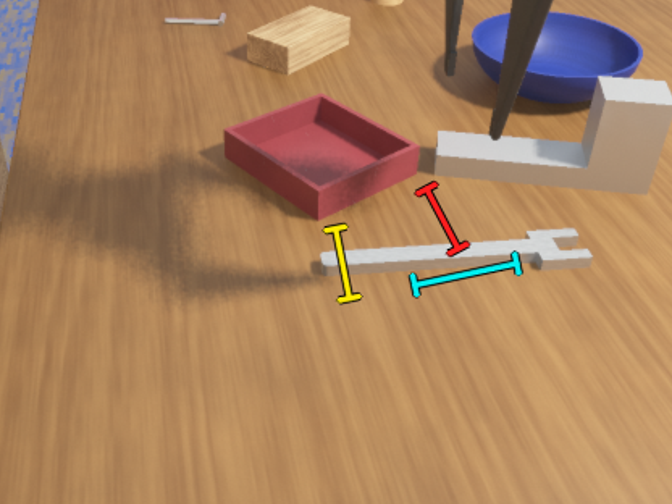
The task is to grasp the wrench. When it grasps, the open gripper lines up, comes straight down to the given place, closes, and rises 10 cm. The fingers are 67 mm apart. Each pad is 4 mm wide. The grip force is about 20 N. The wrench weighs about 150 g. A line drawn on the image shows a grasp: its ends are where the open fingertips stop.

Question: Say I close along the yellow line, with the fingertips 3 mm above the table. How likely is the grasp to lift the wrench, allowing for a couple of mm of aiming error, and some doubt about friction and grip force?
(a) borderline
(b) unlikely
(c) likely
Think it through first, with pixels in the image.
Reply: Open fingertips: (335, 228) and (349, 298)
Way in: clear.
The fingers overlap it by 5 mm from their tips.
Width at the pads: 13 mm
Once gripped, the pads press on it head-on.
Weight: about 150 g
Center of mass: (465, 255), 75 mm horizontally from the middle of where it's gripped
The pads can hold that.
Answer: c
